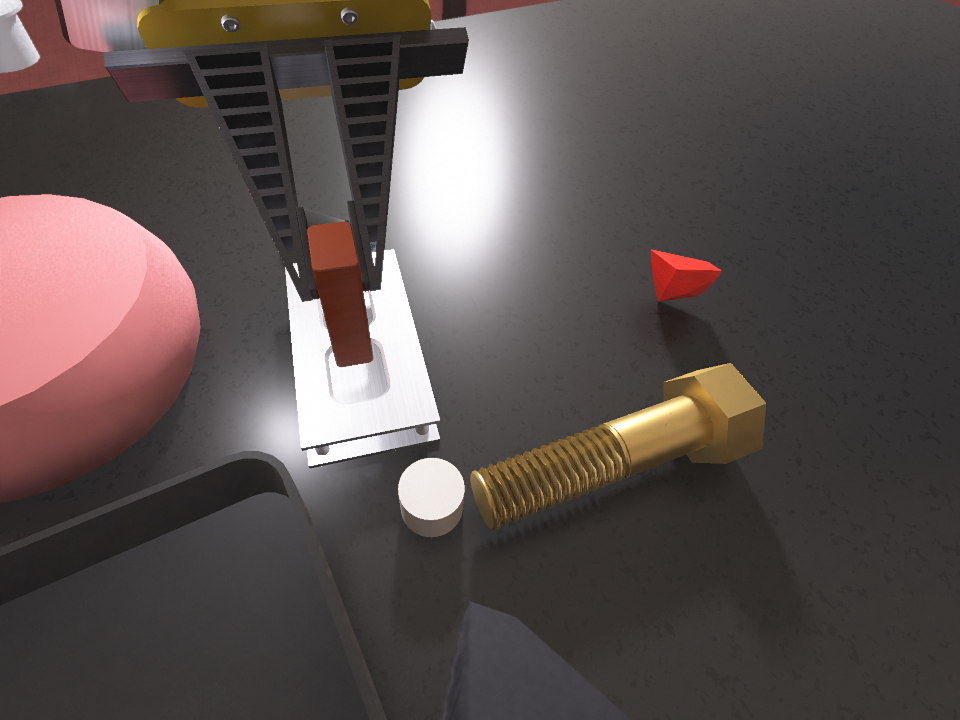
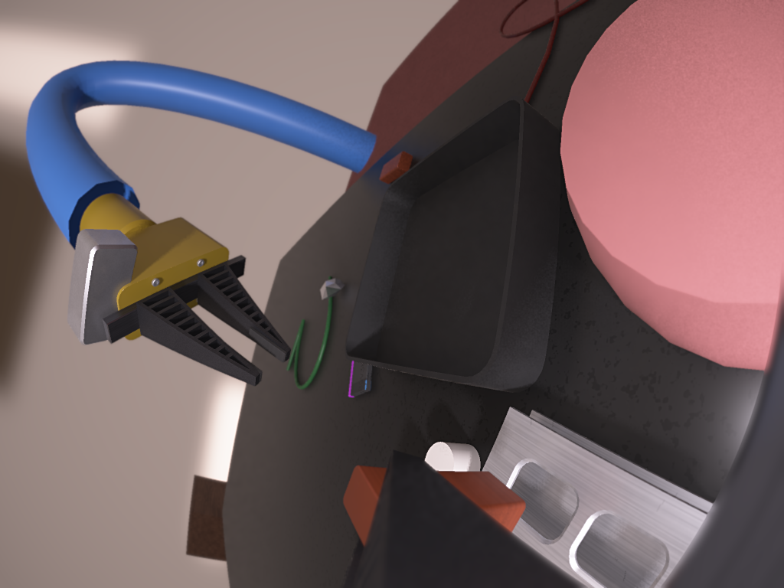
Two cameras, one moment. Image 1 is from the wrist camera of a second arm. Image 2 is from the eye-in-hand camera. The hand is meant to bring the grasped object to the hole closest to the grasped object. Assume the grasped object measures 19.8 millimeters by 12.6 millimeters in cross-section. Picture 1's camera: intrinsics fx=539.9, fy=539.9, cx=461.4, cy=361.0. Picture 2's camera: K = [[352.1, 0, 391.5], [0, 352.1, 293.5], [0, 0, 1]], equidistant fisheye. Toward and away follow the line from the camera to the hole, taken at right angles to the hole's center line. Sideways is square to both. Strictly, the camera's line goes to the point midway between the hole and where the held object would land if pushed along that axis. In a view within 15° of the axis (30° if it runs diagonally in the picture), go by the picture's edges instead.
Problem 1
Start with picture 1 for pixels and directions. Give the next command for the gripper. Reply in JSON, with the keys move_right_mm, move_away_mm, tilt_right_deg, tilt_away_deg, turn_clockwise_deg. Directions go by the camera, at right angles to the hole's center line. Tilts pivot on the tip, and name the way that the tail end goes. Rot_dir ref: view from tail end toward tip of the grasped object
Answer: {"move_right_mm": 0.0, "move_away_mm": 1.8, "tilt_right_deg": 0, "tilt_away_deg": 0, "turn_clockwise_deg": 0}
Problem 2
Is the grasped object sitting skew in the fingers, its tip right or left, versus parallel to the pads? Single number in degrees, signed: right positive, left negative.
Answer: 0
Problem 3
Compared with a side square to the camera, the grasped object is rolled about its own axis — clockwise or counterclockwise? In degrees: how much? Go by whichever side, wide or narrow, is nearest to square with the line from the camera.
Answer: 1° clockwise
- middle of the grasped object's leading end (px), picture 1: (351, 343)
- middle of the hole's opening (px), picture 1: (357, 369)
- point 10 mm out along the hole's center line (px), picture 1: (353, 352)
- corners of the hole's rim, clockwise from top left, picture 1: (326, 346), (377, 337), (389, 393), (334, 404)
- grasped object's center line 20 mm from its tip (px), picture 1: (343, 302)
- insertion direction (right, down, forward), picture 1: [-0.03, 0.61, 0.79]
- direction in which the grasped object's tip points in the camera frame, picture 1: [-0.03, 0.61, 0.79]
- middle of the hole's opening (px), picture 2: (537, 500)
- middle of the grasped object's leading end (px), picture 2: (497, 502)
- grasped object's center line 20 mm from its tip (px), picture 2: (444, 506)
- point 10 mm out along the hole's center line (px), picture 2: (517, 503)
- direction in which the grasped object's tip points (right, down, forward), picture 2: [0.86, 0.30, 0.41]
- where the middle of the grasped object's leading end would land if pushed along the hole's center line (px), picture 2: (533, 498)
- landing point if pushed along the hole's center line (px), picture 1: (357, 373)
